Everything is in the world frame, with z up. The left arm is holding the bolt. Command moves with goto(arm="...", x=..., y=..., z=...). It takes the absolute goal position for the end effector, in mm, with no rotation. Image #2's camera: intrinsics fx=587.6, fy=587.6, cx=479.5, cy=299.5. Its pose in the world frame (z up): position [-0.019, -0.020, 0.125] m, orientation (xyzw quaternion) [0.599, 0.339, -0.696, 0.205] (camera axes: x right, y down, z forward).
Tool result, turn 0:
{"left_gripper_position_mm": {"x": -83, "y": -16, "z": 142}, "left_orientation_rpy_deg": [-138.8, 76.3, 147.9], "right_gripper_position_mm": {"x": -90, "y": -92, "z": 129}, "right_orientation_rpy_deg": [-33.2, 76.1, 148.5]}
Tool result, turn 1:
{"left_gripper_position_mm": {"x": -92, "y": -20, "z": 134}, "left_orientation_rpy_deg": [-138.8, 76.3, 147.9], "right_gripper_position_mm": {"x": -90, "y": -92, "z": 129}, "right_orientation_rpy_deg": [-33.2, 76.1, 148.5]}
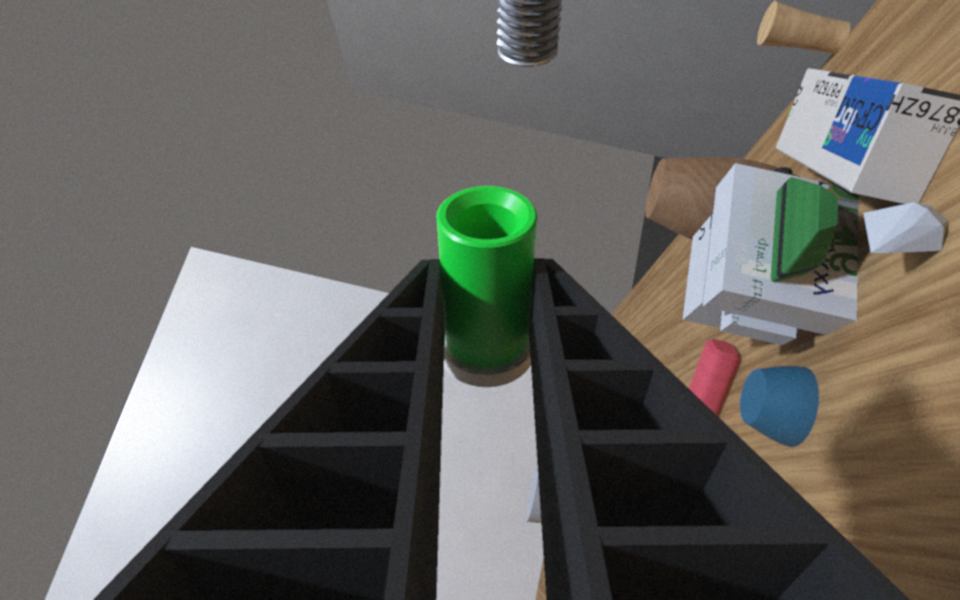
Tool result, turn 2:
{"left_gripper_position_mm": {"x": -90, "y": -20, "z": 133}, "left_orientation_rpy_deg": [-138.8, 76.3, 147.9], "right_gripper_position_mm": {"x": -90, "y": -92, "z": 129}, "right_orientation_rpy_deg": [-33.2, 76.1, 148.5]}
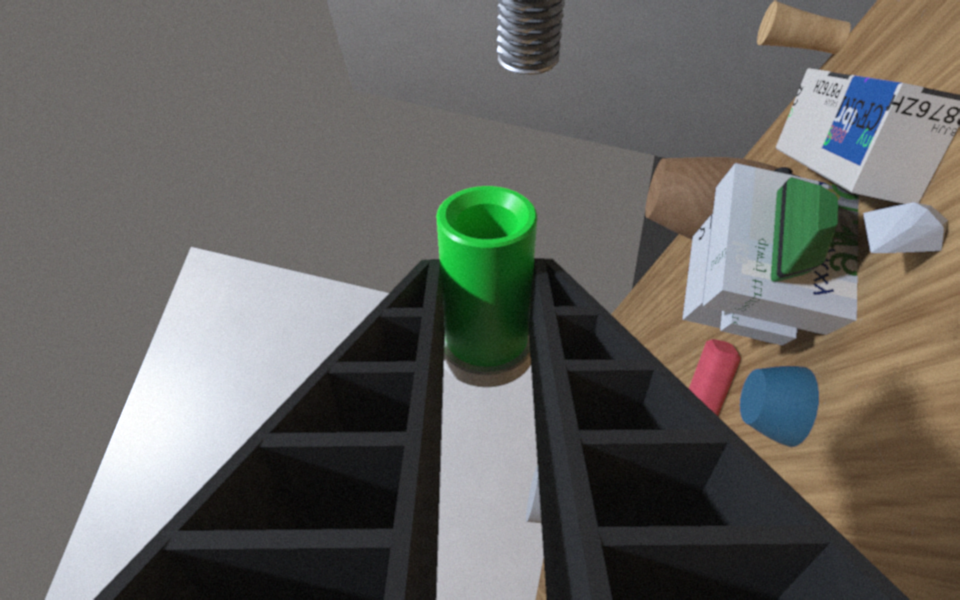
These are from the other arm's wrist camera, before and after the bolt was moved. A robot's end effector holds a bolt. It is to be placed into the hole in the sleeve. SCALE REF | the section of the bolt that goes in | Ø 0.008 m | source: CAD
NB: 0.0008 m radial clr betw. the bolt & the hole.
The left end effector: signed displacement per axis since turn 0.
{"x": -7, "y": -4, "z": -9}
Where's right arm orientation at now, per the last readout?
[-33.2, 76.1, 148.5]
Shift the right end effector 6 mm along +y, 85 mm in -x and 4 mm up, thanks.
goto(arm="right", x=-175, y=-86, z=133)
